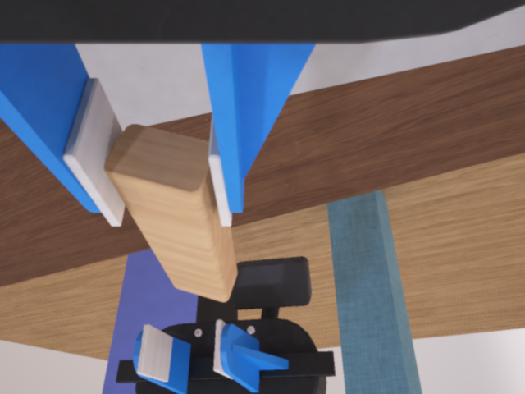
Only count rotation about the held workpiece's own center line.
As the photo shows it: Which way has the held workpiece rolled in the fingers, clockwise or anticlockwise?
Clockwise
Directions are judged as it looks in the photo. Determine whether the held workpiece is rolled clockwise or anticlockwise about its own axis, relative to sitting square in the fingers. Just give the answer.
Clockwise
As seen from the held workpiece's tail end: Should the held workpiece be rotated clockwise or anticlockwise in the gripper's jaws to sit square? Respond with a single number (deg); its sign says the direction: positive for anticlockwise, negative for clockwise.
17
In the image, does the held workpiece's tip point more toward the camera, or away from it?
Away
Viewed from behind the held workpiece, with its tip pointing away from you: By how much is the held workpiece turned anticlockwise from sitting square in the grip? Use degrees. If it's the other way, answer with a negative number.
-17
